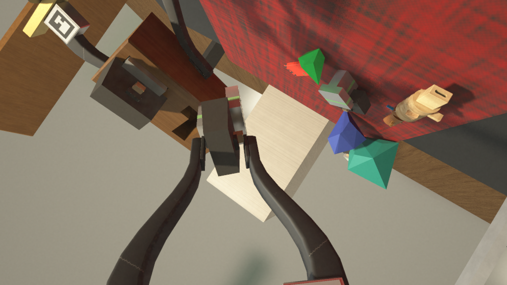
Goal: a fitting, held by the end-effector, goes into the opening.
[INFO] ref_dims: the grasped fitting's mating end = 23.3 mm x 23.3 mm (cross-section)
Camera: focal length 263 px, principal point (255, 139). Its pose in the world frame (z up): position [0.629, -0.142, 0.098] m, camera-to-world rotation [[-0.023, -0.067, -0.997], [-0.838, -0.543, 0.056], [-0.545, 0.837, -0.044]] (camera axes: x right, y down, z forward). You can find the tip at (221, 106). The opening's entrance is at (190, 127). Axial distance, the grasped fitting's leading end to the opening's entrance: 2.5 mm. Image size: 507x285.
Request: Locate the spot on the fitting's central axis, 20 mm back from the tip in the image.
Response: (221, 126)
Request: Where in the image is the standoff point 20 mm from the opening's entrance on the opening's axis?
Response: (184, 150)
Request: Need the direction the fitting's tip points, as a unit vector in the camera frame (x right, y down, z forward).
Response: [-0.12, -0.63, 0.77]
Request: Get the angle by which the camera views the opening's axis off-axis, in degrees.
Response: 44
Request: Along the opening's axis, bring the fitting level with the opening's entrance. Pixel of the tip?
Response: (221, 103)
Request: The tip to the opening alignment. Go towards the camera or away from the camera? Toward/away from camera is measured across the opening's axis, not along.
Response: Away
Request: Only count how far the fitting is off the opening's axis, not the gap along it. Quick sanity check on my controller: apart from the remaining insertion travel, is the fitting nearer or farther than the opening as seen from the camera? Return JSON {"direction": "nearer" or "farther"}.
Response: {"direction": "nearer"}
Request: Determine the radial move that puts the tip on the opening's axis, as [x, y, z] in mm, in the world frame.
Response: [-13.5, 11.2, 21.9]
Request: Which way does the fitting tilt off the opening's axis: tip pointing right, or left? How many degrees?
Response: 6° left
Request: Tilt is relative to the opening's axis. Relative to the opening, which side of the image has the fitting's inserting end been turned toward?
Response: Left
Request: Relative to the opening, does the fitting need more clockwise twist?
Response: No.
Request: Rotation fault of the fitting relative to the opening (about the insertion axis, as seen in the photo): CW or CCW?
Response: CW
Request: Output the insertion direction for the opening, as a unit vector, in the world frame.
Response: [-0.67, 0.41, -0.62]
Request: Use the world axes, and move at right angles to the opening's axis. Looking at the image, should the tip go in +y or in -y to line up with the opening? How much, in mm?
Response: 11 mm +y
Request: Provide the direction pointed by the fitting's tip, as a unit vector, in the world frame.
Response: [-0.72, 0.48, -0.49]
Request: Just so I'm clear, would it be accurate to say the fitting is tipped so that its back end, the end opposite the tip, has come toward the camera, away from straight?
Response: Yes
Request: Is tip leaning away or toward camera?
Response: away
